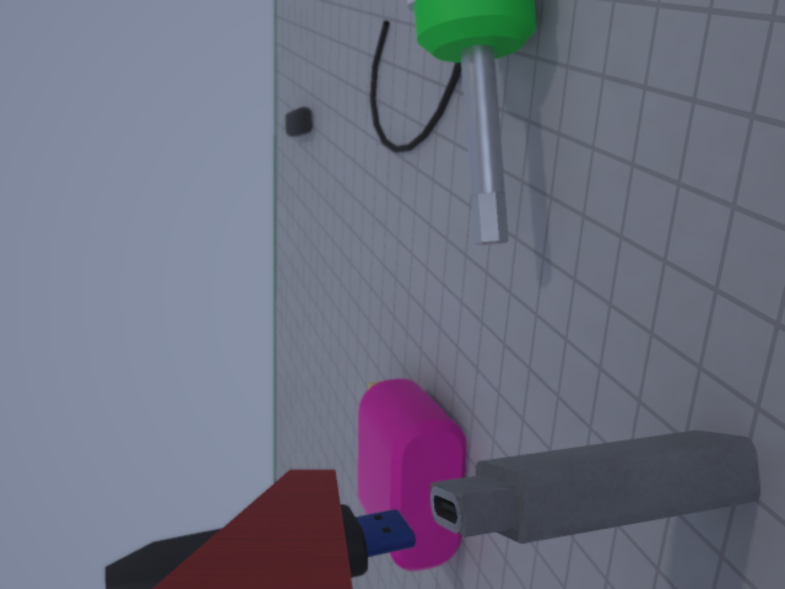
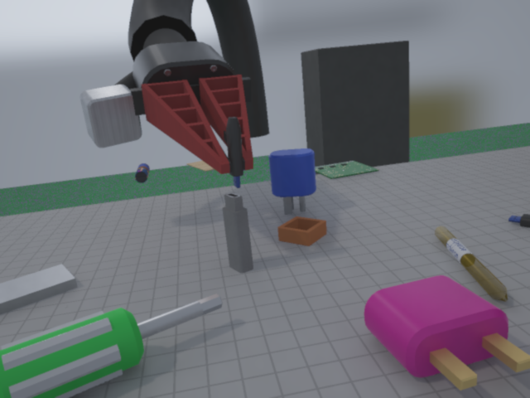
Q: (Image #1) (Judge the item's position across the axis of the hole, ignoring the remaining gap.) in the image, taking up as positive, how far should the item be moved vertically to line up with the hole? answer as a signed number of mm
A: +1.5 mm
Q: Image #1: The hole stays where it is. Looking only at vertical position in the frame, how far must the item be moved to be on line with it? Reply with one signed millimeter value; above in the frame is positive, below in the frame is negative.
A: +1.5 mm
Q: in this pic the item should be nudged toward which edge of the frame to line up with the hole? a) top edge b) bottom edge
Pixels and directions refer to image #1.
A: a
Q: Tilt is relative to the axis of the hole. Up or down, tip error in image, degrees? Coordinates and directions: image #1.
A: Up 2°
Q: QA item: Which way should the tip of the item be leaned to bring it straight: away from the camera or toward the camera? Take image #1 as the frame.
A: The tip should be leaned 2° away from the camera.
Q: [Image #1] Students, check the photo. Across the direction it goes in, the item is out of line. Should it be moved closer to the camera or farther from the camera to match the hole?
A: Closer
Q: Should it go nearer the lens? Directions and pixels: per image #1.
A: Yes
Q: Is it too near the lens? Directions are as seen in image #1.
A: No
